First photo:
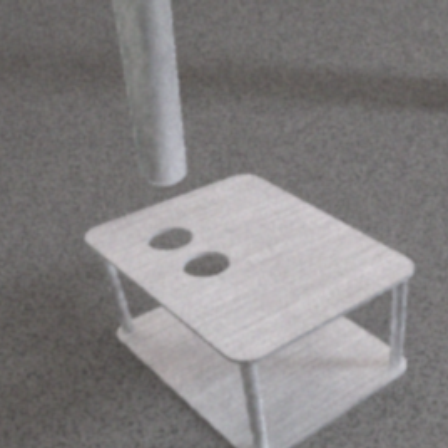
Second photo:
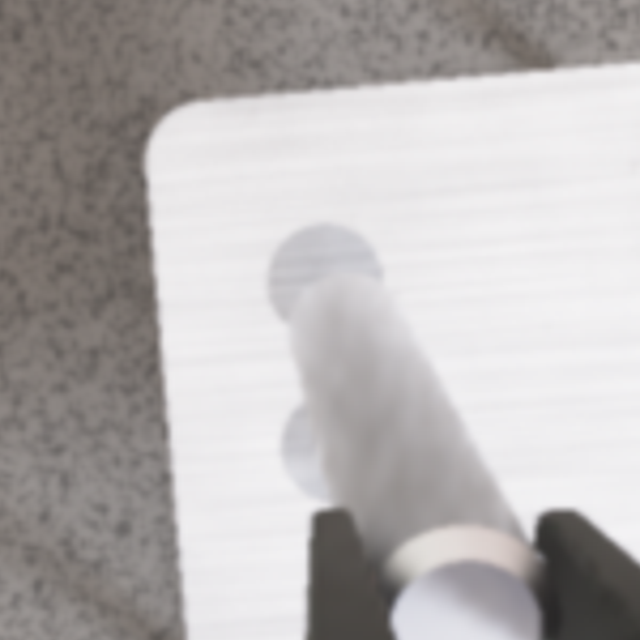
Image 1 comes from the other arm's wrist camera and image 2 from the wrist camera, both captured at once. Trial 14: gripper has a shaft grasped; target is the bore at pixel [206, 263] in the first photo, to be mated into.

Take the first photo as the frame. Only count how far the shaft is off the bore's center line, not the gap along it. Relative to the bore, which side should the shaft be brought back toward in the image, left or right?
Right
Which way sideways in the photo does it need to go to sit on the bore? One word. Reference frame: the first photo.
right
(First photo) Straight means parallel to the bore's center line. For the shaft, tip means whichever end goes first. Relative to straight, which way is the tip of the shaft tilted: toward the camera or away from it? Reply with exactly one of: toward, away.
away
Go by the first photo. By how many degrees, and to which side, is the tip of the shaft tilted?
5° to the left
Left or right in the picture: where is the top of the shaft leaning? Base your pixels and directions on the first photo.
Right
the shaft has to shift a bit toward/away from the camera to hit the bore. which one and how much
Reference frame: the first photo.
toward, 17.2 mm
